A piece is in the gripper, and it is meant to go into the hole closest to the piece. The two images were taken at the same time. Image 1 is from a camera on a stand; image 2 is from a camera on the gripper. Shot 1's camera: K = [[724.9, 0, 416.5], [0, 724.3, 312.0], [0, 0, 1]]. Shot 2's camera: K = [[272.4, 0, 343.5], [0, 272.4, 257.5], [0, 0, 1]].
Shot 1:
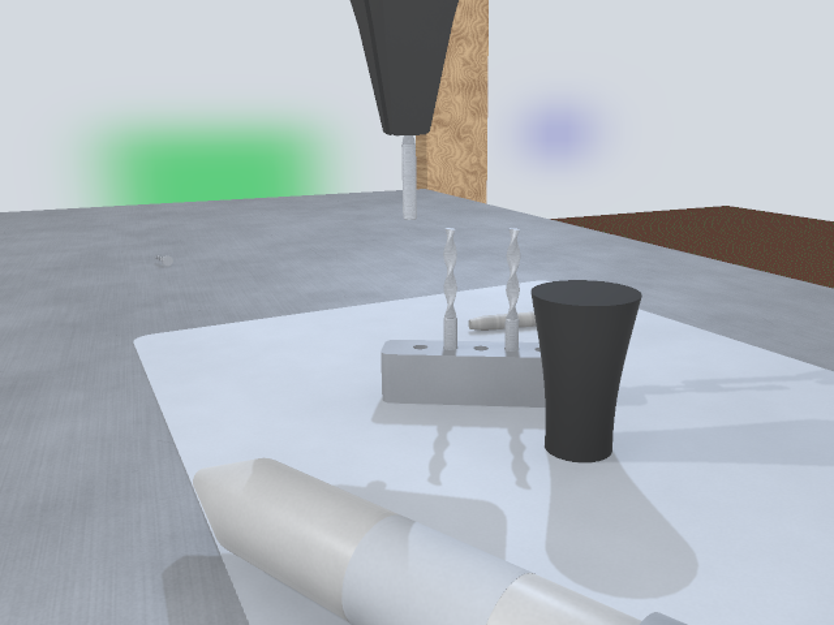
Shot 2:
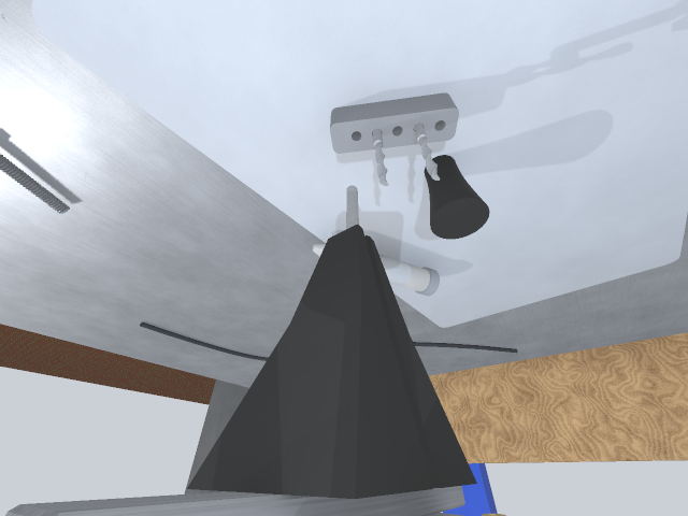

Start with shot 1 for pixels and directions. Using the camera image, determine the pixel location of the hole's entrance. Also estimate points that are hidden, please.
(420, 347)
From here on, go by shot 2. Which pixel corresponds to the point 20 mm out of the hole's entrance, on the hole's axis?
(357, 156)
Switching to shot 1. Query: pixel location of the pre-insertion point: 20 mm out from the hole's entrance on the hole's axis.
(419, 293)
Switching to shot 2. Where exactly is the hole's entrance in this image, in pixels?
(356, 136)
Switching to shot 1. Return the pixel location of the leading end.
(410, 219)
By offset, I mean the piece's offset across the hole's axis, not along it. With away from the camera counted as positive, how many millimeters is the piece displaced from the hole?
1.2 mm
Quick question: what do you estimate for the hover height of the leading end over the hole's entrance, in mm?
46.4
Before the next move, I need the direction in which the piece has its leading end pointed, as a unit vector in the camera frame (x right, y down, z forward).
[0.01, 0.97, 0.25]
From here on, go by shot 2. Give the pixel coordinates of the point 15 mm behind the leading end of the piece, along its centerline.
(352, 212)
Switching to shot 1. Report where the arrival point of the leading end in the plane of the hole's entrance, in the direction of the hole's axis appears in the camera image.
(412, 346)
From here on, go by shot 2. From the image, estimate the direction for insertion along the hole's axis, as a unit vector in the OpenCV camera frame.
[0.00, -0.78, 0.62]
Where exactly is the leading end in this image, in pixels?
(352, 189)
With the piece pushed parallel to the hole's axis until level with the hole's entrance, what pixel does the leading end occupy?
(350, 135)
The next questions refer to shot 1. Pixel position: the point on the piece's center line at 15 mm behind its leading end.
(409, 175)
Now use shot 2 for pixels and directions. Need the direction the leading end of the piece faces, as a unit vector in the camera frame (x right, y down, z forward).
[0.01, -0.77, 0.64]
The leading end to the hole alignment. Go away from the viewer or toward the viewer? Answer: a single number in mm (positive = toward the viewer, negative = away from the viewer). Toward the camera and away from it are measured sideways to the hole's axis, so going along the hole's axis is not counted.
-0.6
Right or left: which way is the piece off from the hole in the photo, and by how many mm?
Left, 3.1 mm
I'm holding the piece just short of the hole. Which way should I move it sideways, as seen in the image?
Right.
